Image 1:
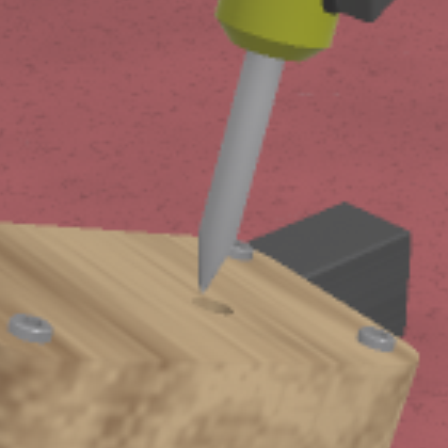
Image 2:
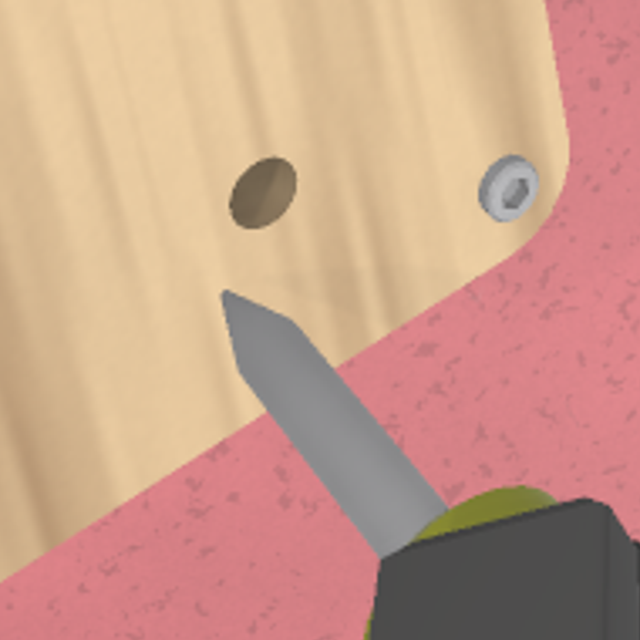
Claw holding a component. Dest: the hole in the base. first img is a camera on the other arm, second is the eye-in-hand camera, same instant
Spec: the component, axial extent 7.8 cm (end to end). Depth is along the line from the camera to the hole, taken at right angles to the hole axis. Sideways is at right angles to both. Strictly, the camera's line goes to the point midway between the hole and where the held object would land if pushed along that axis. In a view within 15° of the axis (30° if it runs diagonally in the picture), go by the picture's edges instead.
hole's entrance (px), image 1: [212, 306]
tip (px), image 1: [202, 291]
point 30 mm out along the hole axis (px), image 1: [293, 36]
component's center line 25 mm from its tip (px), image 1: [264, 61]
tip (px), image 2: [225, 294]
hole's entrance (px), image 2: [263, 193]
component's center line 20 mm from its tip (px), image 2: [388, 500]
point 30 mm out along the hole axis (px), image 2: [547, 476]
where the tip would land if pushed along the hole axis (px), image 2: [204, 271]
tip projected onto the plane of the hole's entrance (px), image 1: [194, 315]
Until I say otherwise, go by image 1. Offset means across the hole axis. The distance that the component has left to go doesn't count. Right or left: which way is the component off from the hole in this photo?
It's off to the left.
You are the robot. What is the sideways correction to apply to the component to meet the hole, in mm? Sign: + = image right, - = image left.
+1.5 mm
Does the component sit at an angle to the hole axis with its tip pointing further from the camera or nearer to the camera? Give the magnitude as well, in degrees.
further, 1°
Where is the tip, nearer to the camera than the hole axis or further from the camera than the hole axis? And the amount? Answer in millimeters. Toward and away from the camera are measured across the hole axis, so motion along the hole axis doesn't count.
nearer, 5.3 mm
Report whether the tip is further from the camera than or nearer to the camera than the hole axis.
nearer
